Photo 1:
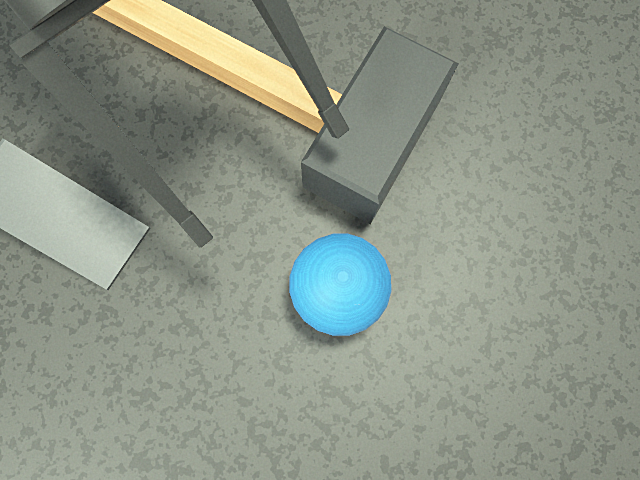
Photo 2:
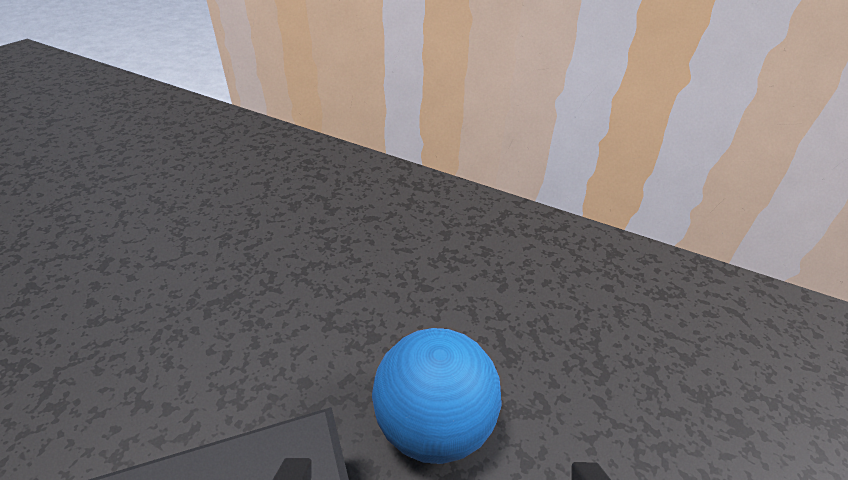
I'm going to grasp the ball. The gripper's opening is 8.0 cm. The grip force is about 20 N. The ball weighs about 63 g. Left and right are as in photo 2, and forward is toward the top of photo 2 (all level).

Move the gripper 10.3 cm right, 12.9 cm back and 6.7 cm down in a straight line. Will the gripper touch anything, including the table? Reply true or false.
true
